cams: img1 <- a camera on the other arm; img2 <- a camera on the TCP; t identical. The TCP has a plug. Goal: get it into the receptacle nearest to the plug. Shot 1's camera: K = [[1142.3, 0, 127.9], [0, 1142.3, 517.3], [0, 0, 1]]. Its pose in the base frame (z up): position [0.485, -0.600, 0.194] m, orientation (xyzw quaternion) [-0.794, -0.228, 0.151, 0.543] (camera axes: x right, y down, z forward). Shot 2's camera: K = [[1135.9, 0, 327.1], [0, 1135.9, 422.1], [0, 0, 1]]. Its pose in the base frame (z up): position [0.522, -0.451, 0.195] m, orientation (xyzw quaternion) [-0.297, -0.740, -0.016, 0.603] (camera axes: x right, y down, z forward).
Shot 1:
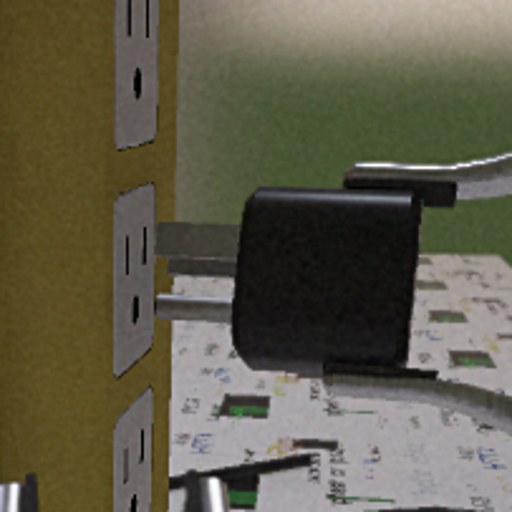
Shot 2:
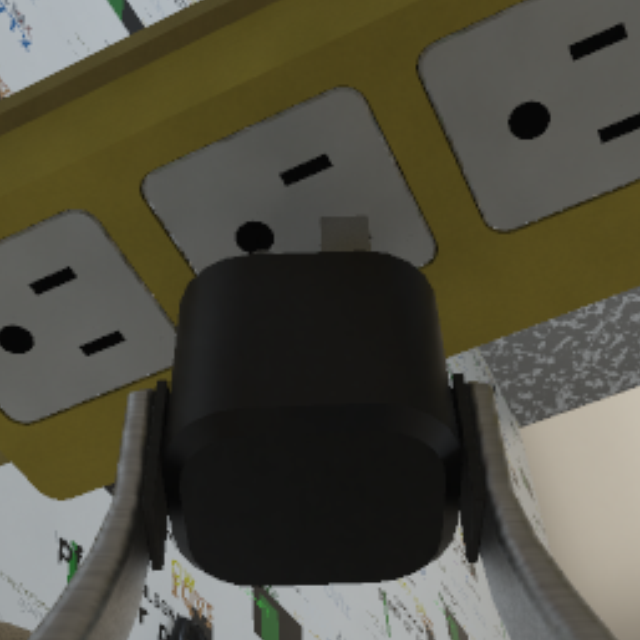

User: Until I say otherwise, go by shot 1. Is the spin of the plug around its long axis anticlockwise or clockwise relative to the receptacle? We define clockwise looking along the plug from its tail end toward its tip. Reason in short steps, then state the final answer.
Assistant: Across its tip, its midline runs from (154, 318) to (164, 233)
Matched to the receptacle, that would run from (158, 318) to (160, 231)
So it's rolled about 24° clockwise
So: clockwise
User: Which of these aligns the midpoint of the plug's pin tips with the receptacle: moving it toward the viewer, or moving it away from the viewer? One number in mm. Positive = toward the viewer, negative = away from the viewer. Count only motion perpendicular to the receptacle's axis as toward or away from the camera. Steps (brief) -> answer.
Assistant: Shot 1: tip at (159, 275), receptacle at (135, 278)
Shot 2: tip at (307, 260), receptacle at (292, 221)
Let g be the gap along the axis, d the offset away from shot 1's camera, and s the offset downward in shot 1
s ≈ -0.7 mm
In shot 1 it looks 4.5 mm out along the axis: 0.97 g + 0.25 d = 4.5
In shot 2 it looks 5.3 mm out along the axis: 0.54 g + 0.81 d + 0.24 s = 5.3
Solving: g = 3.5 mm, d = 4.4 mm
So: 4.4
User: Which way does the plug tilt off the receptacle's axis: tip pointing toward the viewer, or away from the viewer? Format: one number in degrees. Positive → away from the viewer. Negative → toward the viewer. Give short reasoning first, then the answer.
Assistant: If it were straight, the plug would be seen about 77° from end-on
It's seen about 77° from end-on
Its tail end leans 77 - 77 = 0°
So: 0
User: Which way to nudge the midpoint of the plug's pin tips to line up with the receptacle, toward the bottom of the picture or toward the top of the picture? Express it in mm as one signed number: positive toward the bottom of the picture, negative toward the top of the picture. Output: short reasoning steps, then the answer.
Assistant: Tip at (159, 275), receptacle at (135, 278)
Gap along the axis ≈ 3.5 mm
Pushed straight in, it lands at (141, 274)
Its miss has a component of 3.9 px toward the top of the picture
Scale that way ≈ 5.42 px/mm
Offset = 3.9 / 5.42 = 0.7 mm
So: 0.7
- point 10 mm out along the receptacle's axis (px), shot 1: (188, 281)
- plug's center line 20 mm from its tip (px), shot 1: (264, 281)
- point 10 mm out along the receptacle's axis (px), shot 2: (293, 263)
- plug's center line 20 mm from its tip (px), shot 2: (309, 352)
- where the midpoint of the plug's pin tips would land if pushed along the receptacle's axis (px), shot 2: (306, 246)
